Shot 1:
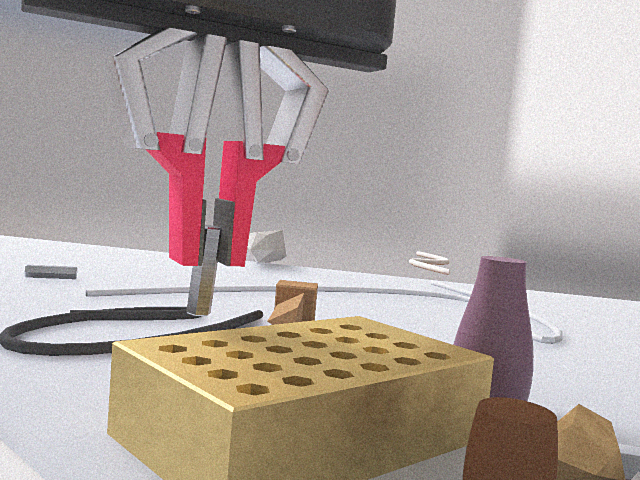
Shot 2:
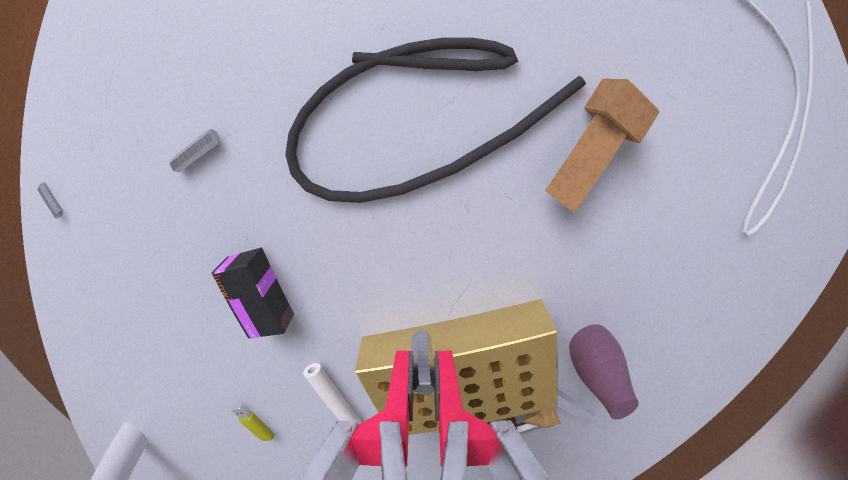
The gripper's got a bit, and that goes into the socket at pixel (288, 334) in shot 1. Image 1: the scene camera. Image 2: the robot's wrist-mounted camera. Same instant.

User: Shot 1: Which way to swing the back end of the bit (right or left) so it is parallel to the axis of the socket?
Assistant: Left

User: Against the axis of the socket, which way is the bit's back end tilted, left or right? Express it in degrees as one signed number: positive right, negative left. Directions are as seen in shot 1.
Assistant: 4

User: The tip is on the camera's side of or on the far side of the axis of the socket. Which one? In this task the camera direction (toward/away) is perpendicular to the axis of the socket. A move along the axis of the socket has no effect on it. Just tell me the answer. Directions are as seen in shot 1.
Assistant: Far side

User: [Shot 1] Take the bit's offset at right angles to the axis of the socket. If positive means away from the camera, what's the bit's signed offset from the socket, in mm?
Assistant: +17.1 mm

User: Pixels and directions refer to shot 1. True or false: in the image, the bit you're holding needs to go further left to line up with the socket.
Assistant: False
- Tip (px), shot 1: (198, 313)
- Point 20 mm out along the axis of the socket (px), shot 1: (293, 279)
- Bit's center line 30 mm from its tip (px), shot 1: (209, 234)
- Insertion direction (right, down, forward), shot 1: [-0.09, 0.99, 0.10]
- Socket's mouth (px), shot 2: (467, 372)
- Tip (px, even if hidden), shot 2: (421, 336)
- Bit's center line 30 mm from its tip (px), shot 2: (424, 384)
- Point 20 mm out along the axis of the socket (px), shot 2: (471, 401)
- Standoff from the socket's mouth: 1.6 mm
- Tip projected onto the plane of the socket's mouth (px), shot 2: (421, 334)
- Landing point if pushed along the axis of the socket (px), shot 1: (198, 317)

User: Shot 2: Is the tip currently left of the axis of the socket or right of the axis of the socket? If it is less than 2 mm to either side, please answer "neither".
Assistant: Left

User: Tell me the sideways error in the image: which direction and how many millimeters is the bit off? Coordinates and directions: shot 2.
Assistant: Left, 22.1 mm
